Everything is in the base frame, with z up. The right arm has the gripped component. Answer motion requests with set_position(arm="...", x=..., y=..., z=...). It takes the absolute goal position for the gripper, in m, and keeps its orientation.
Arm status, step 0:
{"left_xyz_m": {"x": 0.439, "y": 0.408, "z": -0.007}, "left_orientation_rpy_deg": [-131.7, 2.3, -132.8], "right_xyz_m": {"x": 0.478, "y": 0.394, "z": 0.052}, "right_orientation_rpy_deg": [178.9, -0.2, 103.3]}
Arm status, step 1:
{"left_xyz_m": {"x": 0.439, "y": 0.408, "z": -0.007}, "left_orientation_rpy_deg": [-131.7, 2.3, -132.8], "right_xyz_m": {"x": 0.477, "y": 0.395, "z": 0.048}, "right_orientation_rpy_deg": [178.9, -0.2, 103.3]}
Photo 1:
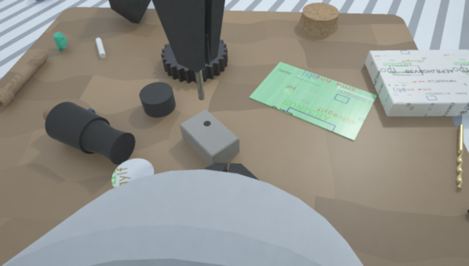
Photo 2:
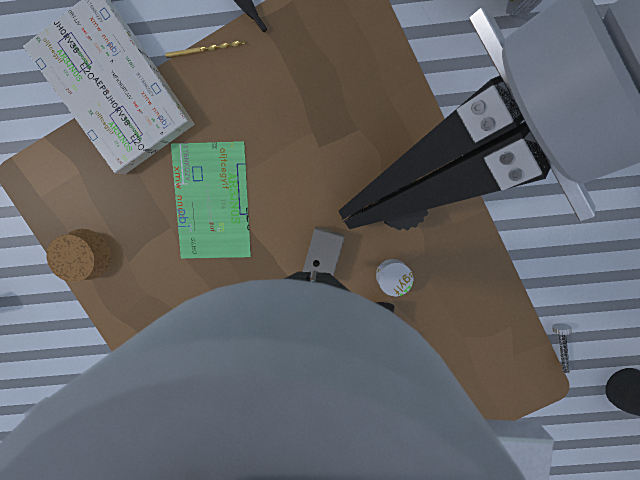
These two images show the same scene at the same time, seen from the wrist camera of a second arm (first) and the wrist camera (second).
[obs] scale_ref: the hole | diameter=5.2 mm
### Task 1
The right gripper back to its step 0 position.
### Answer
set_position(arm="right", x=0.478, y=0.394, z=0.052)
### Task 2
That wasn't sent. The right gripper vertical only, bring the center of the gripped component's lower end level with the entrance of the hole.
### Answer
set_position(arm="right", x=0.477, y=0.395, z=0.026)
